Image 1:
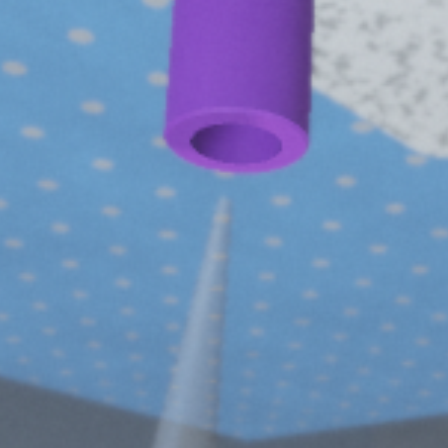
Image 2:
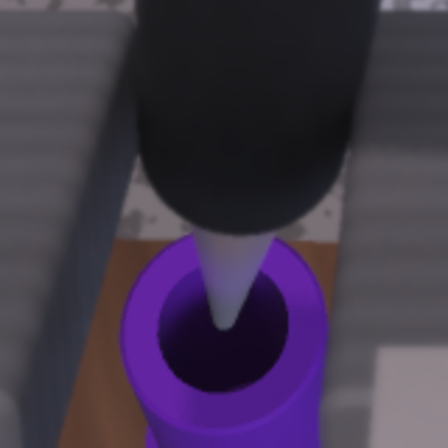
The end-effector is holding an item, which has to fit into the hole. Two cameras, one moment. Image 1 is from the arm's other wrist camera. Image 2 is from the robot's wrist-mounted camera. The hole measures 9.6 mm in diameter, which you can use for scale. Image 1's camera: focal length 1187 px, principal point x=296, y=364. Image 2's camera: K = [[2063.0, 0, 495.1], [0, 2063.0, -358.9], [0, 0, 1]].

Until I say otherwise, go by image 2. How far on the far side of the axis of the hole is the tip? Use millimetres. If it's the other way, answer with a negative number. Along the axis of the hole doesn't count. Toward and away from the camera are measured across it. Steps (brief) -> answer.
Image 2: tip at x=223, y=318, hole at x=223, y=326
Image 1: tip at x=226, y=200, hole at x=236, y=144
Let g be the gap along the axis, d the offset away from image 2's camera, and s the offset to the right in image 2
s ≈ 0.2 mm
In image 2 it looks 0.5 mm out along the axis: 0.27 g + 0.96 d = 0.5
In image 1 it looks 5.7 mm out along the axis: 0.9 g + 0.4 d + 0.17 s = 5.7
Solving: g = 6.9 mm, d = -1.4 mm
=> -1.4

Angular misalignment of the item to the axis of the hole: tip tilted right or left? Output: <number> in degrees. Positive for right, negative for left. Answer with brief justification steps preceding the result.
Tip at x=223, y=318
50 mm back along its center line: x=252, y=45
If it were straight, that would be at x=151, y=45
The difference has a component of 98.0 px right
At about 20.21 px/mm, that's 98.0 / 20.21 = 4.8 mm
Its tail end leans asin(4.8 / 50) = 6° that way, so its tip points left
=> -6
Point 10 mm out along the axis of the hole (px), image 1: x=231, y=234
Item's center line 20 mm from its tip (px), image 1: x=194, y=389
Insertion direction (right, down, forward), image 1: [0.04, -0.96, 0.26]
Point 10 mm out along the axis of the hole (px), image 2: x=212, y=287
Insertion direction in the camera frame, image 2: [-0.04, 0.55, 0.84]
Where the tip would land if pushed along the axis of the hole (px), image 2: x=230, y=343
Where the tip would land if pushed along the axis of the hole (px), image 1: x=229, y=138
